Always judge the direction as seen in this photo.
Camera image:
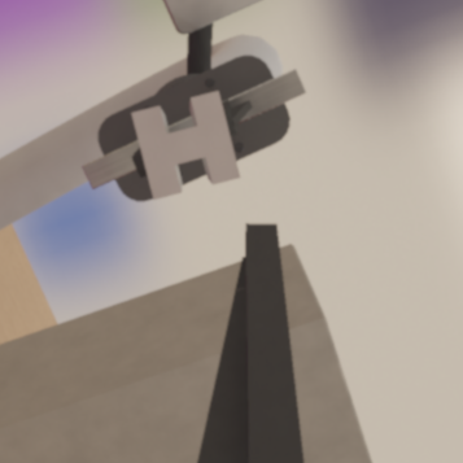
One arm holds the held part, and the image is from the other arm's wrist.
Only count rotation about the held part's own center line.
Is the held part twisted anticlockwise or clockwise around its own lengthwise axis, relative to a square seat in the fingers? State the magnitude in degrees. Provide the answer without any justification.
clockwise, 10°
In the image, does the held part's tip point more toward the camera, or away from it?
toward
